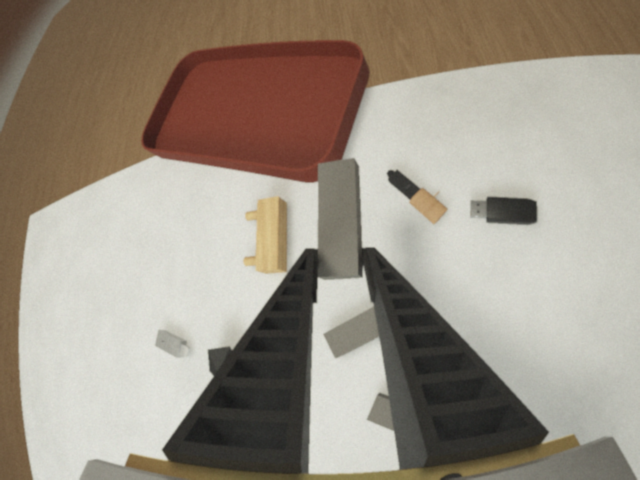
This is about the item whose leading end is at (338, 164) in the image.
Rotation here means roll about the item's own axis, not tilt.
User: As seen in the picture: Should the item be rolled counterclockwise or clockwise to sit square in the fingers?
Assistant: clockwise
